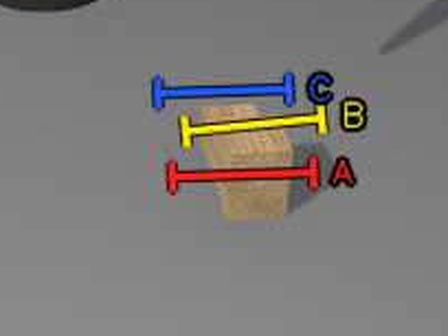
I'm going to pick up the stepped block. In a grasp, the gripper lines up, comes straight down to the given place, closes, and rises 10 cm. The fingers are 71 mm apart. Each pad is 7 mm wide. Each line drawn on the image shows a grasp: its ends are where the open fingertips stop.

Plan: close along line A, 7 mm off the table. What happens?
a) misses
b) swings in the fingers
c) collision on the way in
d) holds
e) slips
d
